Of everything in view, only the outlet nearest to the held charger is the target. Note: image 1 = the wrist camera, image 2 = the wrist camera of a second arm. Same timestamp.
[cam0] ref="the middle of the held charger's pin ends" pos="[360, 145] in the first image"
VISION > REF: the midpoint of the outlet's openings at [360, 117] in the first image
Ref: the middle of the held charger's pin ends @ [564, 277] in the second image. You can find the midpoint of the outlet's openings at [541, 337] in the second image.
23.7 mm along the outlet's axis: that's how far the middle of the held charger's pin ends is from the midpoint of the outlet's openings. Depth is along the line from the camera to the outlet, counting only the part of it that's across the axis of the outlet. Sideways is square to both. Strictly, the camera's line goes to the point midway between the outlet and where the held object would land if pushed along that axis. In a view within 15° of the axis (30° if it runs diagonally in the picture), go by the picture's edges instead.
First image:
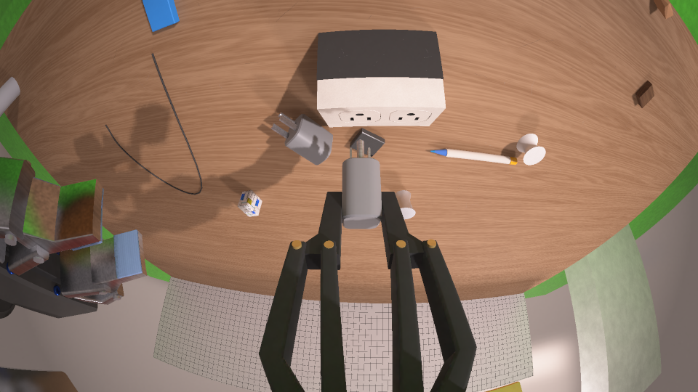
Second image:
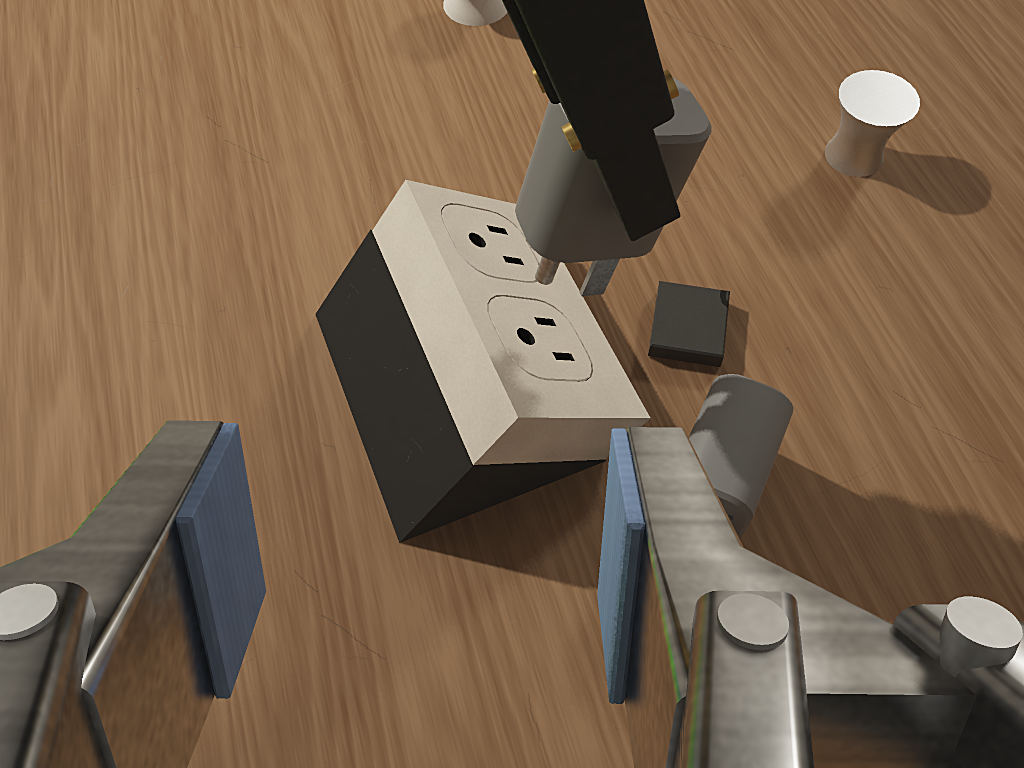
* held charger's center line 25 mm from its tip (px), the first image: [360, 179]
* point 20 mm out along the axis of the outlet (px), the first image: [360, 143]
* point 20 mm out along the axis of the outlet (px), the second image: [583, 290]
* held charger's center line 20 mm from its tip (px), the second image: [587, 220]
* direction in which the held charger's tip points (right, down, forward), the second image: [-0.23, 0.59, 0.77]
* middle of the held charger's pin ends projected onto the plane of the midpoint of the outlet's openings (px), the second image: [513, 335]
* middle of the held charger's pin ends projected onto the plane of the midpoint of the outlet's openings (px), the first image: [359, 112]
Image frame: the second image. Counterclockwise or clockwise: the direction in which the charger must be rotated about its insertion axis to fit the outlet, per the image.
counterclockwise
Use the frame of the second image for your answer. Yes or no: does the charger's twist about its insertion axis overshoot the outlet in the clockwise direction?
Yes
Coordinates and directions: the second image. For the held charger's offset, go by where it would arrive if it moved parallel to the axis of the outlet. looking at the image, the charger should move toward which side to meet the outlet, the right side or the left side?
the right side
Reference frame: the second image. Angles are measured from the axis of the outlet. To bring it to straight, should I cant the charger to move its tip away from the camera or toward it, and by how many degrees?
Tip toward the camera, 16.9°
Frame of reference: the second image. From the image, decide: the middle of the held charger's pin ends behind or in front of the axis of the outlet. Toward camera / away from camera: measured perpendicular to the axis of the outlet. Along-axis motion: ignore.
in front
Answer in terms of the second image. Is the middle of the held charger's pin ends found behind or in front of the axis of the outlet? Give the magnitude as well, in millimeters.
8.5 mm in front
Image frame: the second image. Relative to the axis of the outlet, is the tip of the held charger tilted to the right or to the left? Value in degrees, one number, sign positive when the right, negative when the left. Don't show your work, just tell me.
13.3
